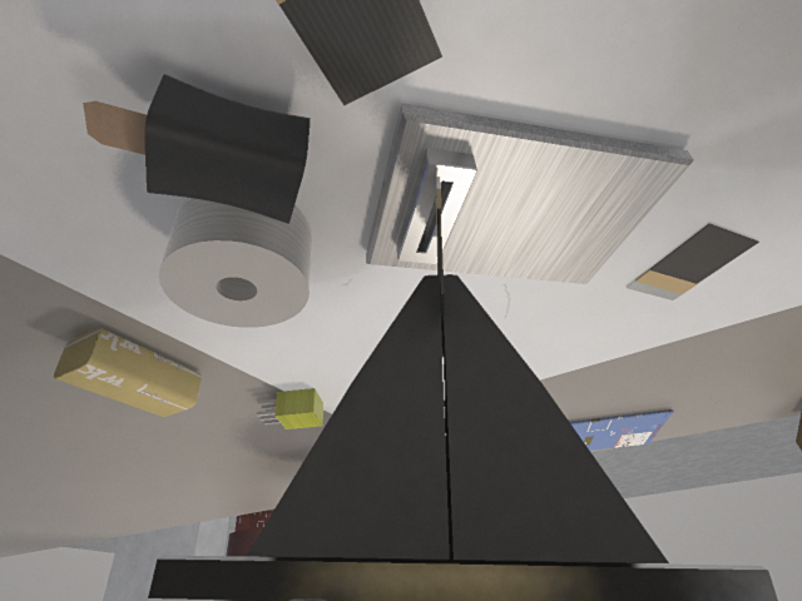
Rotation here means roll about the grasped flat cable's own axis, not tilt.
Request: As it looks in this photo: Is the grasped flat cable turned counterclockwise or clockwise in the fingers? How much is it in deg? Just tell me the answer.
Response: 0 deg
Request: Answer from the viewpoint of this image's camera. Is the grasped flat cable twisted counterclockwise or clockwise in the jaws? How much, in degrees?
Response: 0 deg
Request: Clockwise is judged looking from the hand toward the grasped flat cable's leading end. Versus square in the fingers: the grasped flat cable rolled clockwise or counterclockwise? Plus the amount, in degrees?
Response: 0 deg
